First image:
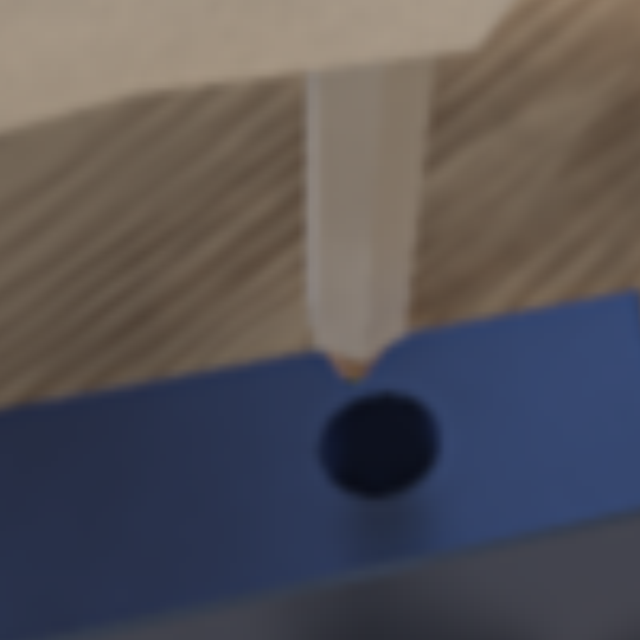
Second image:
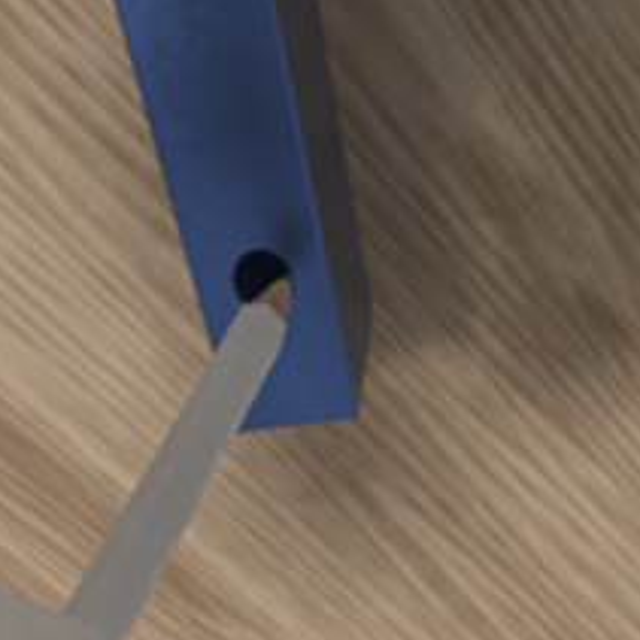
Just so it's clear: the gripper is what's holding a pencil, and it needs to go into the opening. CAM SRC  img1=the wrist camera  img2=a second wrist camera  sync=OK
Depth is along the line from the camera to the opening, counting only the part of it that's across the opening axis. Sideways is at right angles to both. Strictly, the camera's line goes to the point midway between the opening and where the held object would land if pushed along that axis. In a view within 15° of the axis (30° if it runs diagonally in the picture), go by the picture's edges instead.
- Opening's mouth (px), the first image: [380, 444]
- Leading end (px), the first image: [353, 381]
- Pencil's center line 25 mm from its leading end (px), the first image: [358, 277]
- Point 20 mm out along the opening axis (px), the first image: [359, 330]
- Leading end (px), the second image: [290, 275]
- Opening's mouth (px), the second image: [263, 282]
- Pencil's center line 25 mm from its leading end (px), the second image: [243, 359]
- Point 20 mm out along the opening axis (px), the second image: [245, 335]
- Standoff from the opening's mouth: 2.5 mm
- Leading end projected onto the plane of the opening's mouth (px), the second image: [292, 269]
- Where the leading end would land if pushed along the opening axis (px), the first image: [355, 394]
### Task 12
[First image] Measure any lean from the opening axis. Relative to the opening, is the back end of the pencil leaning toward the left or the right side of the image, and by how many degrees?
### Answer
Toward the right side, 4 degrees
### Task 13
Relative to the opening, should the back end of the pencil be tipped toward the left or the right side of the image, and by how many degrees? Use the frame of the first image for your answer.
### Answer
Toward the left side, 4 degrees
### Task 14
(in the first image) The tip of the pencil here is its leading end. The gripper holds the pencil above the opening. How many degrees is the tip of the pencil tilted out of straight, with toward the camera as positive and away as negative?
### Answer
-10°
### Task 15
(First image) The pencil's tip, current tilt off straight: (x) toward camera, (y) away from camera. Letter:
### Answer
y
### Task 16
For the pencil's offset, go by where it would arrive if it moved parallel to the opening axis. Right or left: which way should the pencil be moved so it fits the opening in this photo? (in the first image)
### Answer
right
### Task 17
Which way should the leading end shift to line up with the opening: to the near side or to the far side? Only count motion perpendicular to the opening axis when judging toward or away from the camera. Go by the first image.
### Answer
Near side
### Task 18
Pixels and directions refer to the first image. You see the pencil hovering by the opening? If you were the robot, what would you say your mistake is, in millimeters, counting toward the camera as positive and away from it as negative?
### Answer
-4.8 mm
